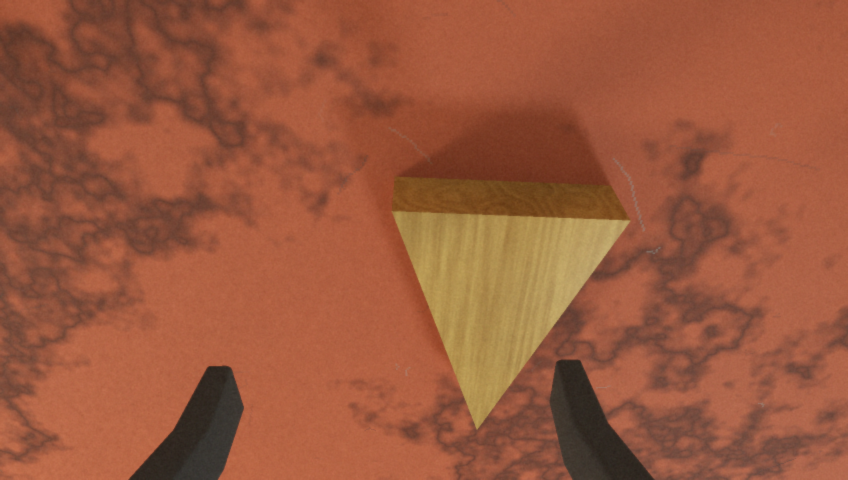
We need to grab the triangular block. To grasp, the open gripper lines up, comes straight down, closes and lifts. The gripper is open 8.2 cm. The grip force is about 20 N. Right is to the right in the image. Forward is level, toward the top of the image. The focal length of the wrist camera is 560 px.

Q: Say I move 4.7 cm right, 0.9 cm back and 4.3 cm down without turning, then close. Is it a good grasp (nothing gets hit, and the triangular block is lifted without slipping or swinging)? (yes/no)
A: yes
